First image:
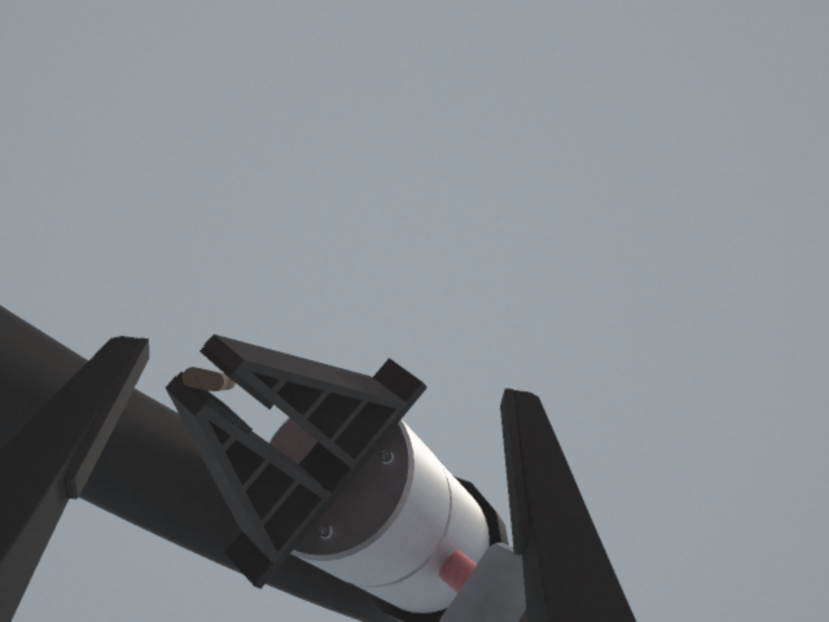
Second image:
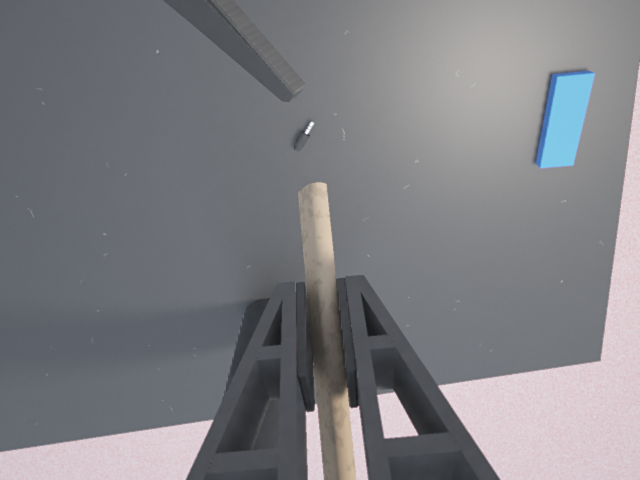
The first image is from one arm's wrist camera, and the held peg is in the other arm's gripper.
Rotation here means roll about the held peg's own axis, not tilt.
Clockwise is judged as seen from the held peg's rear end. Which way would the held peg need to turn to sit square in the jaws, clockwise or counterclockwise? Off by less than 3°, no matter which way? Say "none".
counterclockwise

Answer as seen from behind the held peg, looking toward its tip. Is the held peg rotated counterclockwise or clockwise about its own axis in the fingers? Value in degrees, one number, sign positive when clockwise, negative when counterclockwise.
27.9

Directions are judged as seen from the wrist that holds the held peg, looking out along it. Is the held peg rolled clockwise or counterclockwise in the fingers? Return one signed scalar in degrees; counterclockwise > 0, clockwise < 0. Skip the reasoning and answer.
-27.9

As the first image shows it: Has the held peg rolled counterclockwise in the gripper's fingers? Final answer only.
yes

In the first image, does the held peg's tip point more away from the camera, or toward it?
toward
